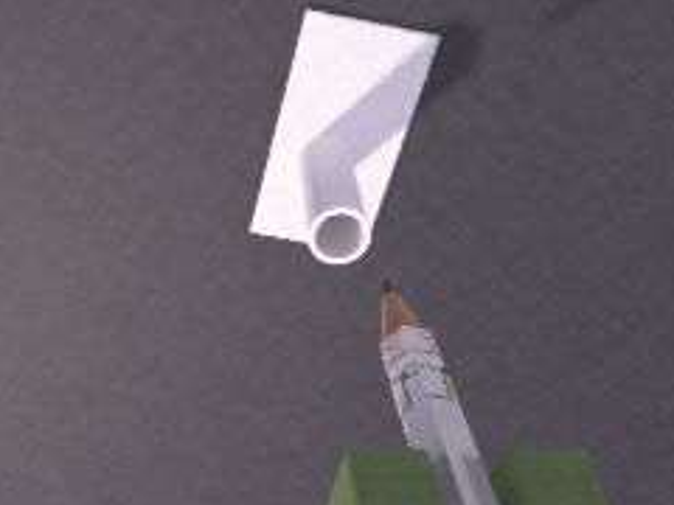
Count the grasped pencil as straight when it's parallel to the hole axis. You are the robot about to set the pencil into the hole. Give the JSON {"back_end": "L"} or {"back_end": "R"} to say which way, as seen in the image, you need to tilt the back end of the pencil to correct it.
{"back_end": "L"}

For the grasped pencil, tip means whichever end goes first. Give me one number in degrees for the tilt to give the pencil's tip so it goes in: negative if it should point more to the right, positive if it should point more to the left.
-1.9°

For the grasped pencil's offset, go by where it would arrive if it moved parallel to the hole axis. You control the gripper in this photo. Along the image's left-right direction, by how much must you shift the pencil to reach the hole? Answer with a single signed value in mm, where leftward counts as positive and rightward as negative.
+7.4 mm

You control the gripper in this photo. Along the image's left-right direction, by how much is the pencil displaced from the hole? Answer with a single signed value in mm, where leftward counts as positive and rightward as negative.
-7.4 mm

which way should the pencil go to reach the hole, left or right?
left

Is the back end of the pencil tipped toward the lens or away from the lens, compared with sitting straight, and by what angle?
Away from the lens, 2.7°

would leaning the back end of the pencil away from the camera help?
no

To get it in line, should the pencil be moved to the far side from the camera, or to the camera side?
To the camera side, 6.1 mm.
